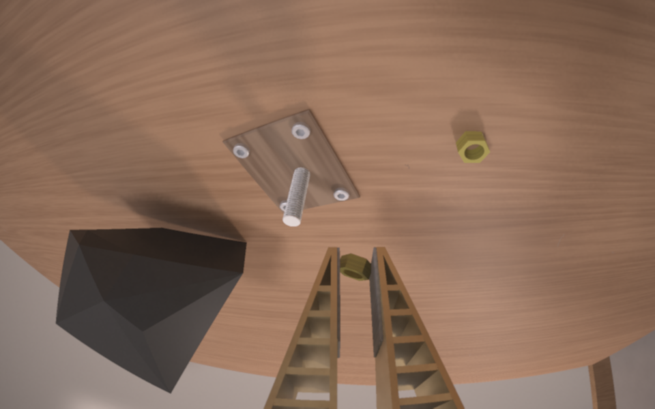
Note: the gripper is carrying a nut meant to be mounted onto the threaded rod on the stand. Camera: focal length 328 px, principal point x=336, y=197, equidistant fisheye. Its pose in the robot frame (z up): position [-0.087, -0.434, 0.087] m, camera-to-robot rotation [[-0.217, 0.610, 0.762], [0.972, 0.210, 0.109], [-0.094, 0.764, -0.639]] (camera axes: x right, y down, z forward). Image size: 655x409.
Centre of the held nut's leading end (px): x=357, y=260
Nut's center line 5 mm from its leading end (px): x=352, y=274
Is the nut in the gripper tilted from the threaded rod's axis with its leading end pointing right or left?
Right
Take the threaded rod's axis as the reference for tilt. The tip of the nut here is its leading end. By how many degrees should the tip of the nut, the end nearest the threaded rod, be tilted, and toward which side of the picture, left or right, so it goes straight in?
14° to the left
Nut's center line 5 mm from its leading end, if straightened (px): x=356, y=273
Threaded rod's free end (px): x=291, y=221
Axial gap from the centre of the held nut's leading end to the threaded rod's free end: 7.1 mm
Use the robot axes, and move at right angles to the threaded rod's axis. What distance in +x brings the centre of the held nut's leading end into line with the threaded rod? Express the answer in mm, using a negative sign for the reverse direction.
-4.1
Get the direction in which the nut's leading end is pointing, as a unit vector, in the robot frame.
[-0.21, 0.22, -0.95]
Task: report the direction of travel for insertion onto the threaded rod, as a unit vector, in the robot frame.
[0.00, 0.00, -1.00]
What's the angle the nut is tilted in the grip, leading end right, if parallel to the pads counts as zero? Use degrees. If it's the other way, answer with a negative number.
21
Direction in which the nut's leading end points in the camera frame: [0.35, -0.81, 0.47]
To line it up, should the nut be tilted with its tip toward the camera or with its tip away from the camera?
Tilt it 11° with its tip away from the camera.
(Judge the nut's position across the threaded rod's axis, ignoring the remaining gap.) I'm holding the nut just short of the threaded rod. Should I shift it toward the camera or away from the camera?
I should shift it toward the camera.
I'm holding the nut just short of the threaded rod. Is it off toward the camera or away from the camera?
It's off away from the camera.
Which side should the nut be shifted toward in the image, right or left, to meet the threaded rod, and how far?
Left, 23.0 mm
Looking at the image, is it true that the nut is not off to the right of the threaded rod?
No
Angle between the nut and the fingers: 24 deg
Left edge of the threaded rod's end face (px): x=282, y=220
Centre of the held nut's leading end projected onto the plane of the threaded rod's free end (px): x=358, y=242
